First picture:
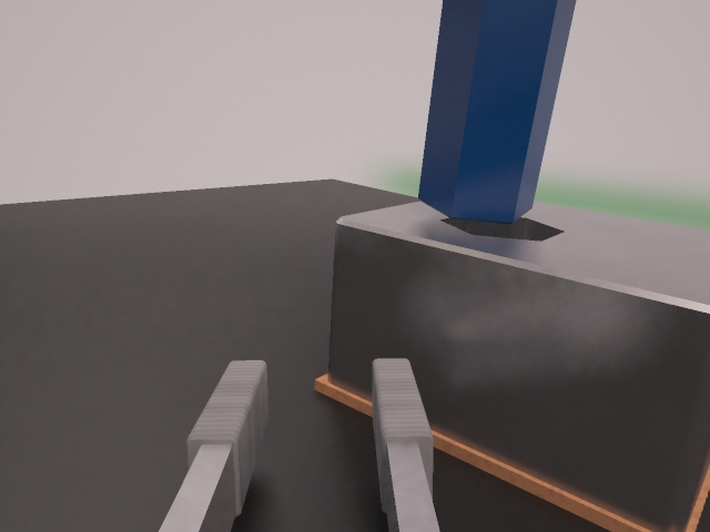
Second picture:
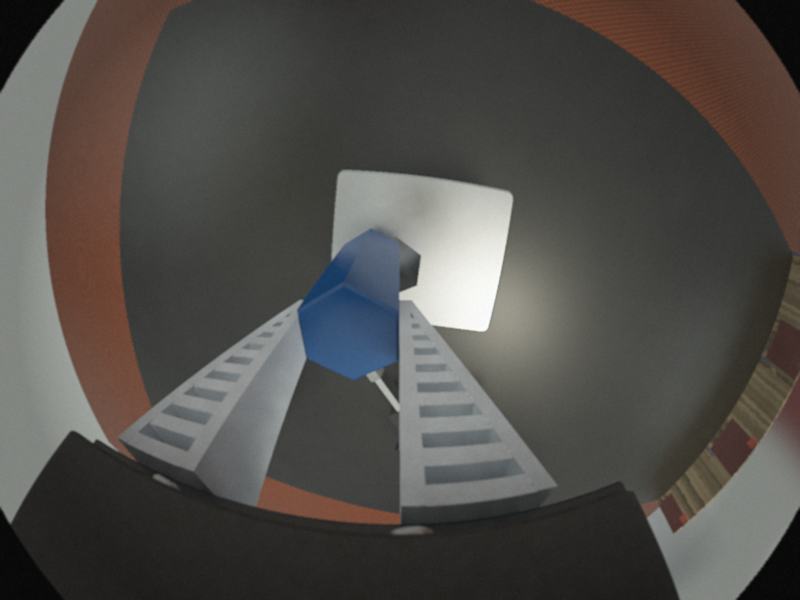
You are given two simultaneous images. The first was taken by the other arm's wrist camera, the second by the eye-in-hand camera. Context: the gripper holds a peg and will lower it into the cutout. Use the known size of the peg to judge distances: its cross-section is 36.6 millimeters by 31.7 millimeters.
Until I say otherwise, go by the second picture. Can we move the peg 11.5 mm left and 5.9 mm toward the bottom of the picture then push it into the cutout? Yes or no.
No. That move goes the wrong way. Tilt the peg's back end 4.8° left and 5.8° toward the top of the picture, pivoting on its tip. Roll it 6.0° clockwise, as seen from its back end. Shift the peg 11.5 mm right and 5.9 mm toward the bottom of the picture. Then guide it straight in.

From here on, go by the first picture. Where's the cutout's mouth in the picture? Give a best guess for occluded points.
[501, 225]

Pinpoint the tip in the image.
[474, 206]

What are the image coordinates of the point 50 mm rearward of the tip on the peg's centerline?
[502, 39]

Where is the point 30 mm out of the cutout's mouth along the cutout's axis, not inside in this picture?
[515, 124]

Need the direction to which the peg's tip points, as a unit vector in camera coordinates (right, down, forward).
[-0.08, 0.91, 0.41]

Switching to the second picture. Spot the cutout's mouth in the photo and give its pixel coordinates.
[392, 267]

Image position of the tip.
[372, 258]

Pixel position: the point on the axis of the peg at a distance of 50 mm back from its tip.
[361, 292]

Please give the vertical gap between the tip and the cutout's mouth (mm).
3.5 mm

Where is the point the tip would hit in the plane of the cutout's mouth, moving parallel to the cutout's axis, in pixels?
[373, 257]

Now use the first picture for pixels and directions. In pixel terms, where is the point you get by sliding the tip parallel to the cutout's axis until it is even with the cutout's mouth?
[473, 216]

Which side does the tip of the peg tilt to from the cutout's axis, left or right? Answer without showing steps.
Left

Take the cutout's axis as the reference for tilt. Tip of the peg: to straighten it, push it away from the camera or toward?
Toward

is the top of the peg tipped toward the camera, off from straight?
yes
